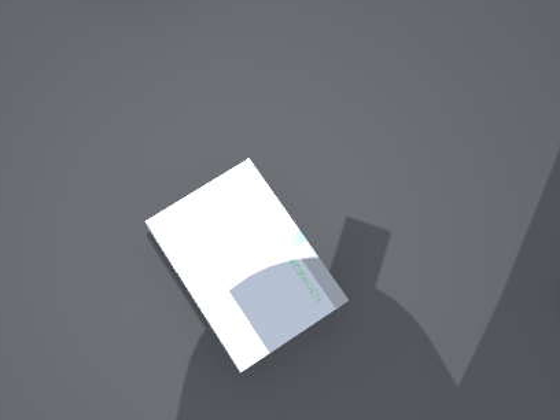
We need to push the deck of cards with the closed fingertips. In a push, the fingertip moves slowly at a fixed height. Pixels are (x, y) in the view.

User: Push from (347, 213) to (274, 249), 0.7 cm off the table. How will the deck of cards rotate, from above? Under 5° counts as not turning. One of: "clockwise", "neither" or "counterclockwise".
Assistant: neither
